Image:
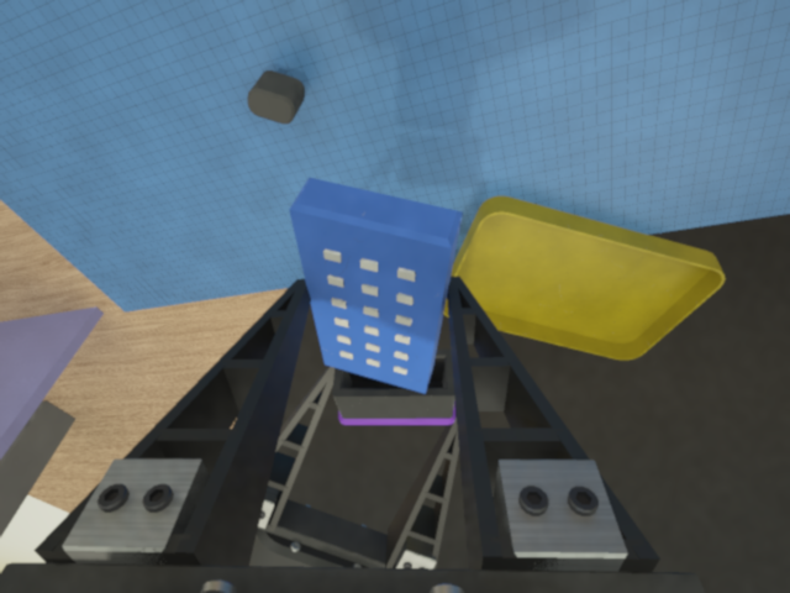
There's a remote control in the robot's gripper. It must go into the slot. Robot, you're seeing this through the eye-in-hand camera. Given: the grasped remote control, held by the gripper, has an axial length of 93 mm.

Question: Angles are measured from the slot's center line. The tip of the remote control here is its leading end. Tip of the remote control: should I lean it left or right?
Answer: Right.
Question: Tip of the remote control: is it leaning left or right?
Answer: Left.
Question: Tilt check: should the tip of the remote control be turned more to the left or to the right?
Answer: right
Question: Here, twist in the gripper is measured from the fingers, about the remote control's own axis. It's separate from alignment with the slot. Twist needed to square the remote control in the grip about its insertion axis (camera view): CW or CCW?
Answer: CCW
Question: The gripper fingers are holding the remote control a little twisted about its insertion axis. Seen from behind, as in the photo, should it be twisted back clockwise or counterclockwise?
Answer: Counterclockwise
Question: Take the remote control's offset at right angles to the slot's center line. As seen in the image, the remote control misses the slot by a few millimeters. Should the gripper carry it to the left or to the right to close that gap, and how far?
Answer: To the right, 5.9 mm
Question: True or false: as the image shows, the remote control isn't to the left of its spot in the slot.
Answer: False
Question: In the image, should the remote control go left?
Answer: No
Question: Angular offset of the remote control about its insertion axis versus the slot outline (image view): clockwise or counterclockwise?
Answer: clockwise
